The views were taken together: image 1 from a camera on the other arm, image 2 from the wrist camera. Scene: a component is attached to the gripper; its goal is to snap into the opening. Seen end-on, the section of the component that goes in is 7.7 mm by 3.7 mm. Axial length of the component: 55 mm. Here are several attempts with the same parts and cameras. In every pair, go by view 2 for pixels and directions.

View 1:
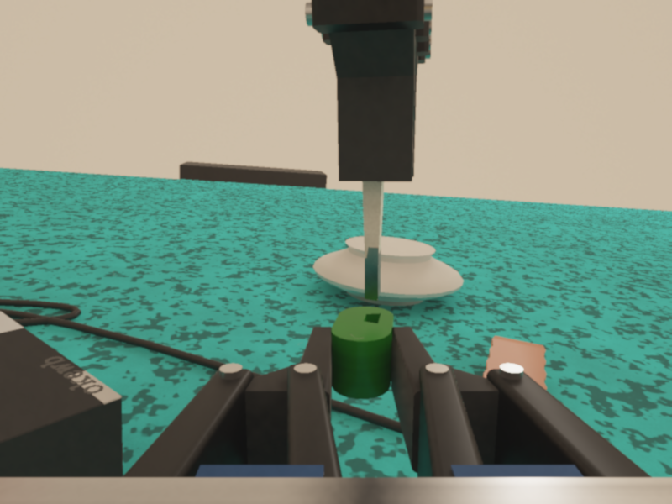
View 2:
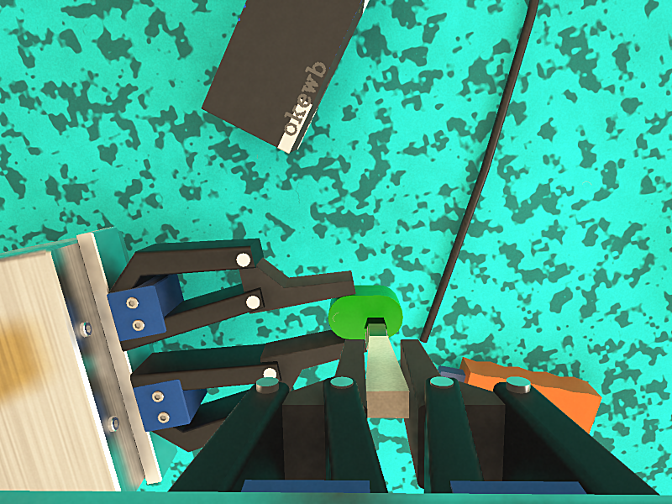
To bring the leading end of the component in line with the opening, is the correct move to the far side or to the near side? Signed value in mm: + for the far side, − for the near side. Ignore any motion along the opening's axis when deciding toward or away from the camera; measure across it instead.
0.0

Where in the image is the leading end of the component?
[376, 328]

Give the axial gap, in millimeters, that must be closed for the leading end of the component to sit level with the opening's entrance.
6.4 mm

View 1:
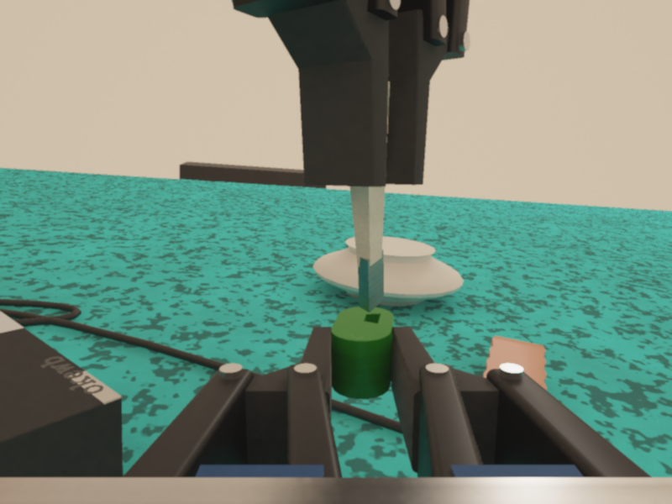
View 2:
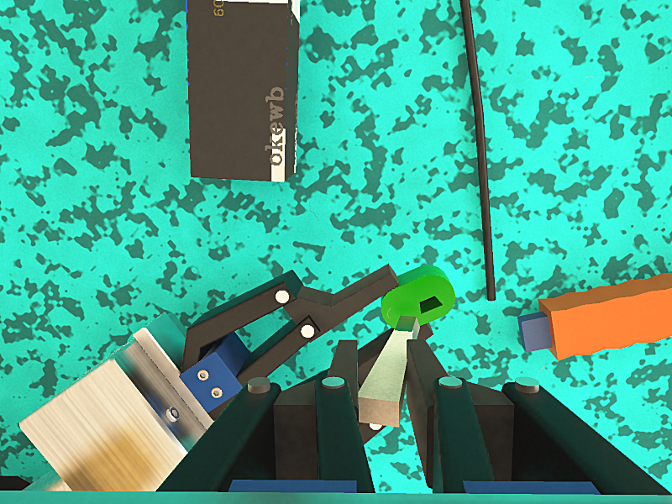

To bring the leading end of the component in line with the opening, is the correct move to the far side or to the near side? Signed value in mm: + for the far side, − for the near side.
-2.0

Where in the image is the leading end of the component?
[408, 321]

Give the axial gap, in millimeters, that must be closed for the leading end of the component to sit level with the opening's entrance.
6.8 mm

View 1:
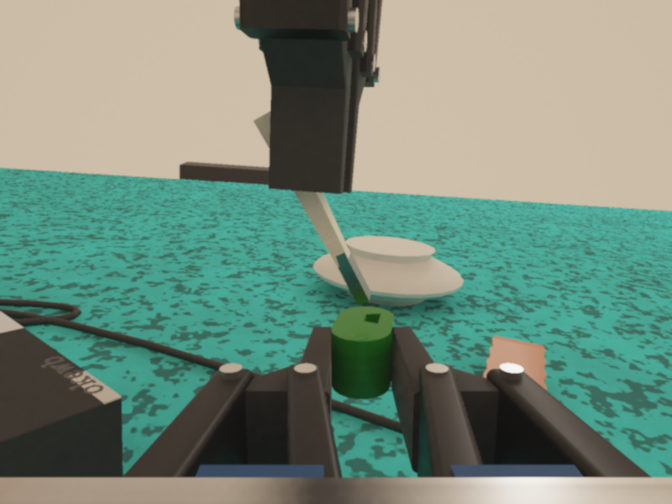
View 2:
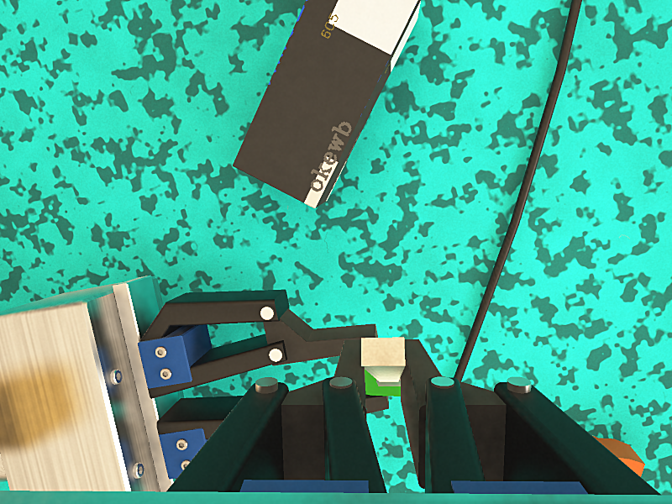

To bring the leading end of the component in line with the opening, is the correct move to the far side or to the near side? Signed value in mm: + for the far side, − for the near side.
+1.8

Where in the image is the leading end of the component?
[389, 380]

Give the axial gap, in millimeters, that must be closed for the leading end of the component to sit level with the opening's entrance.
6.1 mm

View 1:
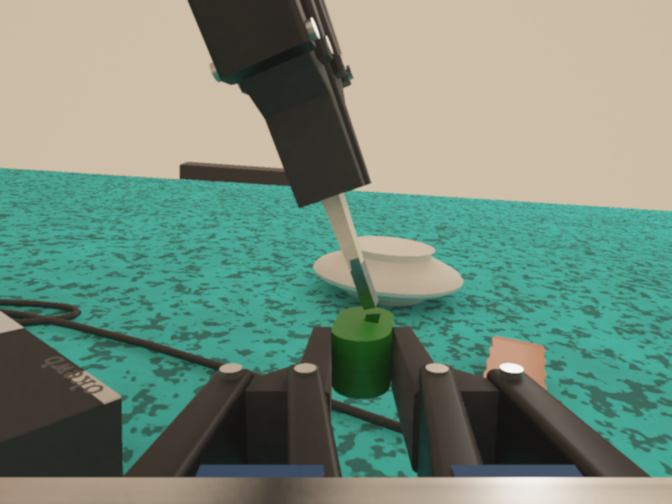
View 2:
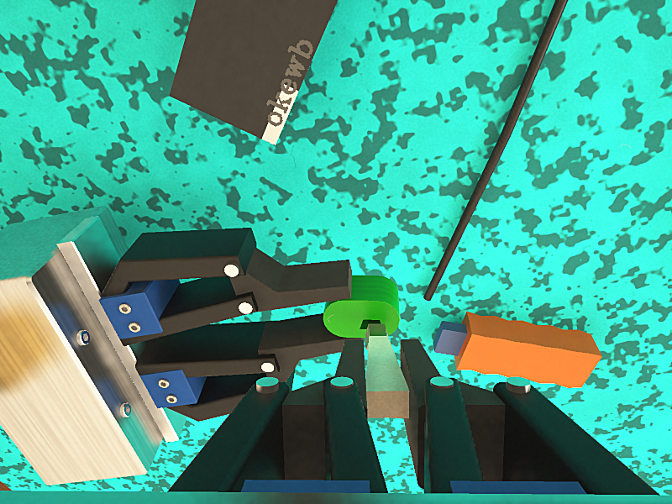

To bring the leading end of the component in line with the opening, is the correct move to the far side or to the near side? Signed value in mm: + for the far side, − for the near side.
+0.6

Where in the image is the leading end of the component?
[376, 328]

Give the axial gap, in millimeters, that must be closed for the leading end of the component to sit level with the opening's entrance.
2.9 mm
